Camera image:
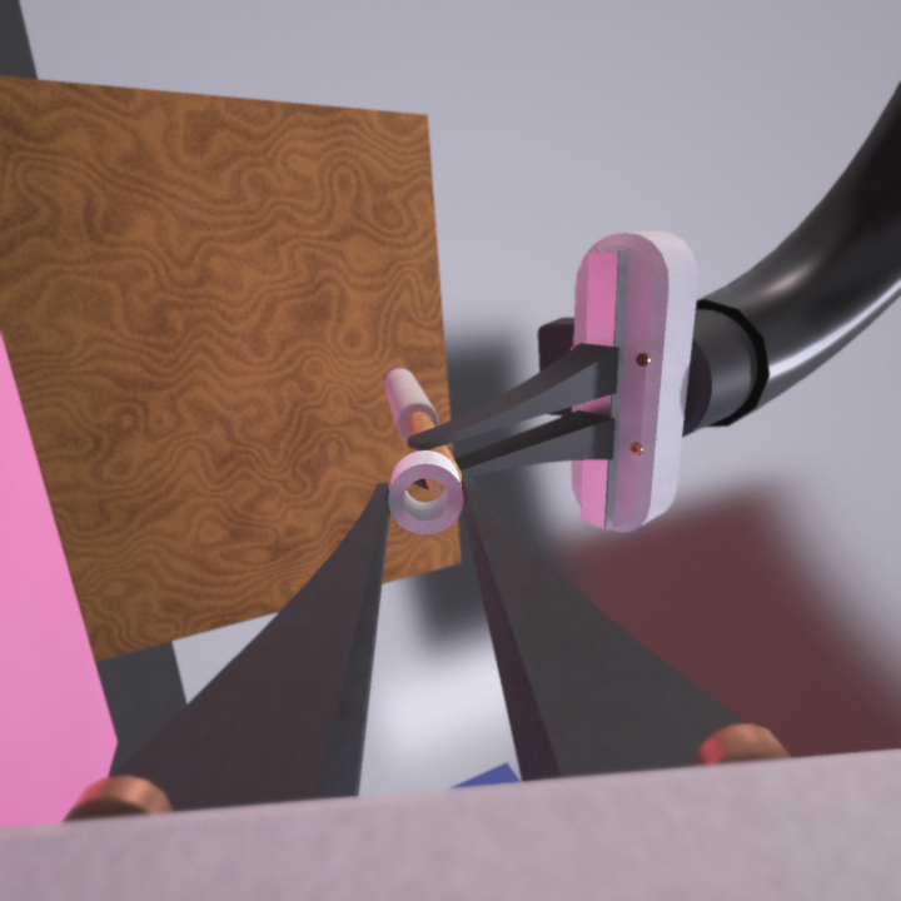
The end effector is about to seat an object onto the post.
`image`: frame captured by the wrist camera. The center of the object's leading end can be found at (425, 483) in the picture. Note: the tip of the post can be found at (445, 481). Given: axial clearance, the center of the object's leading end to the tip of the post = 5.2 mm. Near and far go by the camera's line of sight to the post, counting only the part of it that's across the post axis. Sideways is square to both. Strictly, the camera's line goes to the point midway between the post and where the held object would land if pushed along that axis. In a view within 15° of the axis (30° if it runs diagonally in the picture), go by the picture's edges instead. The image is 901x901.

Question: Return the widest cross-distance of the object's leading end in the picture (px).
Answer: 68

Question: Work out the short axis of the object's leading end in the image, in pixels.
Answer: 64

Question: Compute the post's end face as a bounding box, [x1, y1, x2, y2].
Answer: [434, 471, 455, 491]

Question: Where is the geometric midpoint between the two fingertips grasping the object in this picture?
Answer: (425, 495)

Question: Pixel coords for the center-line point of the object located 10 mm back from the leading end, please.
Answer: (426, 496)

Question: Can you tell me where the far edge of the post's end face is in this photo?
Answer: (449, 490)

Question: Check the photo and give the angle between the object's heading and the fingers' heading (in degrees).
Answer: 0.0

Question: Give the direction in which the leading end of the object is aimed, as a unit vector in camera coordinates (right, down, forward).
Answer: [-0.06, -0.25, 0.97]

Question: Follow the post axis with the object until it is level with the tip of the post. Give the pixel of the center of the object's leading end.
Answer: (422, 475)

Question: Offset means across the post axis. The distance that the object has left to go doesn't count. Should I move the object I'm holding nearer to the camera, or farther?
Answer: I should move it farther.

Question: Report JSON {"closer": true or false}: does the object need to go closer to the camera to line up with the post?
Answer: {"closer": false}

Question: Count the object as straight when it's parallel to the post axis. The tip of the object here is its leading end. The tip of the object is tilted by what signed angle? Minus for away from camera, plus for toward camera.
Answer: -6.6°

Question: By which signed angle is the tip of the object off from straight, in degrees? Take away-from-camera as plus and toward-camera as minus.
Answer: +6.6°

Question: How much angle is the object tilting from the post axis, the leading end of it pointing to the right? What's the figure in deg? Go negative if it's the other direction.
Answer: 5.0

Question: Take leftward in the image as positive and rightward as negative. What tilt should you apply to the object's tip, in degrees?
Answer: 5.0°

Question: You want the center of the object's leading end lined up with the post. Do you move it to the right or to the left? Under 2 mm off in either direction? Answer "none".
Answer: right

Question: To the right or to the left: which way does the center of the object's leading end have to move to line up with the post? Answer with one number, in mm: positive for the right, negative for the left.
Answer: 5
